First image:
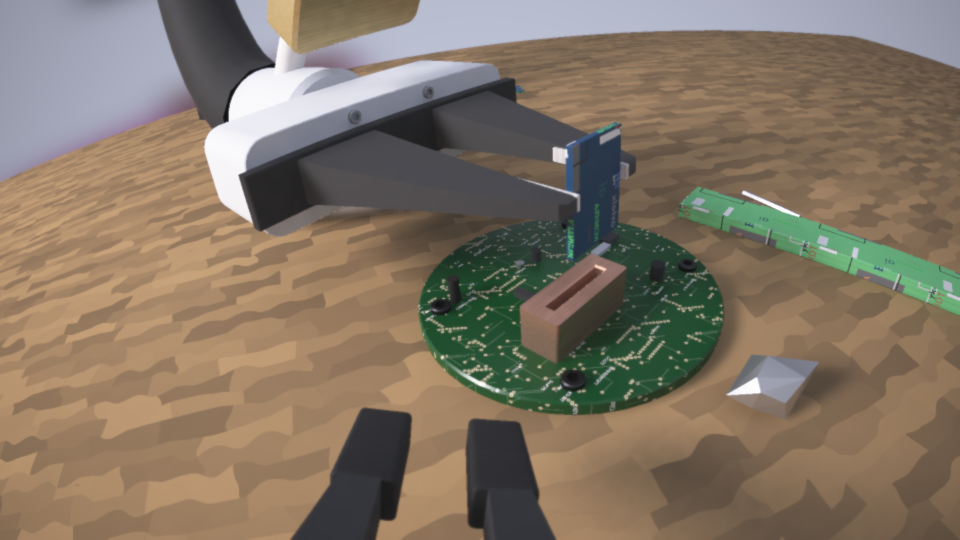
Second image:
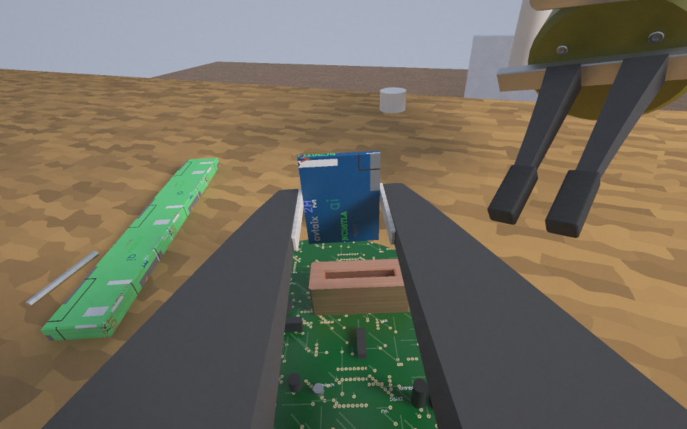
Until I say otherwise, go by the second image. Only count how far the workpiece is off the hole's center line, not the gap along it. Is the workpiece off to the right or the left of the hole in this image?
The left
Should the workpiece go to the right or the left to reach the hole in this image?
The right
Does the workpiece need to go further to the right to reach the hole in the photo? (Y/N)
Y
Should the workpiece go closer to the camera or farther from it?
Closer
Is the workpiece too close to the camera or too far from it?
Too far
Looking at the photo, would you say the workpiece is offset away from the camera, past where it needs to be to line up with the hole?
Yes
